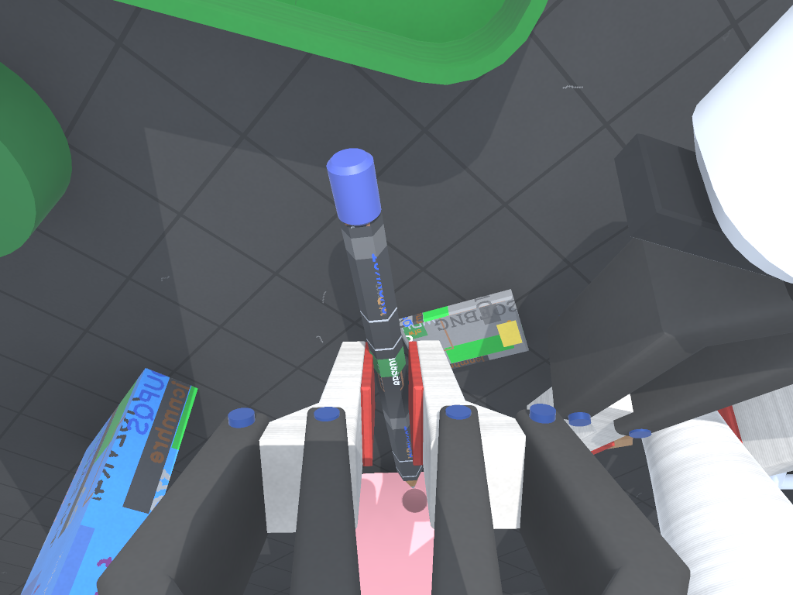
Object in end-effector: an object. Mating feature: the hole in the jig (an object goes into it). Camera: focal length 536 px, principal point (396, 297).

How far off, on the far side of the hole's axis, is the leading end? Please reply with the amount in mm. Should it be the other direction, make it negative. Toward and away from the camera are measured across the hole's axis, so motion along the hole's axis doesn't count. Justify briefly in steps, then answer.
Leading end at (413, 487), hole at (414, 499)
Gap along the axis ≈ 11.9 mm
Pushed straight in, it lands at (413, 503)
Its miss has a component of 4.0 px toward the camera
Scale that way ≈ 2.73 px/mm
Offset = 4.0 / 2.73 = 1.5 mm
=> -1.5
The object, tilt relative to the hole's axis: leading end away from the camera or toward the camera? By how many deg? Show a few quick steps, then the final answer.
Leading end at (413, 487)
50 mm back along its center line: (396, 402)
If it were straight, that would be at (412, 397)
The difference has a component of 4.1 px toward the camera
At about 3.03 px/mm, that's 4.1 / 3.03 = 1.4 mm
Its back end leans asin(1.4 / 50) = 2° that way, so its leading end points away from the camera
=> away, 2 degrees
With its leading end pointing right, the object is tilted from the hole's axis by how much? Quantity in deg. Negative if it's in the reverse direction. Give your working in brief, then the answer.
Leading end at (413, 487)
50 mm back along its center line: (396, 402)
If it were straight, that would be at (412, 397)
The difference has a component of 16.3 px left
At about 3.68 px/mm, that's 16.3 / 3.68 = 4.4 mm
Its back end leans asin(4.4 / 50) = 5° that way, so its leading end points right
=> +5
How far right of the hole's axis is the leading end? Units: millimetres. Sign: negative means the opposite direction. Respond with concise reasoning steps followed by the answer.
Leading end at (413, 487), hole at (414, 499)
Gap along the axis ≈ 11.9 mm
Pushed straight in, it lands at (413, 503)
Its miss has a component of 1.5 px left
Scale that way ≈ 2.84 px/mm
Offset = 1.5 / 2.84 = 0.5 mm
=> -0.5
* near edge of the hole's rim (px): (414, 511)
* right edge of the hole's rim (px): (427, 499)
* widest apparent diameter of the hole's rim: 25 px
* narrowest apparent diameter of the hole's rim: 24 px
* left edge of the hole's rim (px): (402, 499)
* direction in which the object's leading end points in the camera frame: [0.11, 0.71, 0.70]
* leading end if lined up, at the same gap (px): (414, 483)
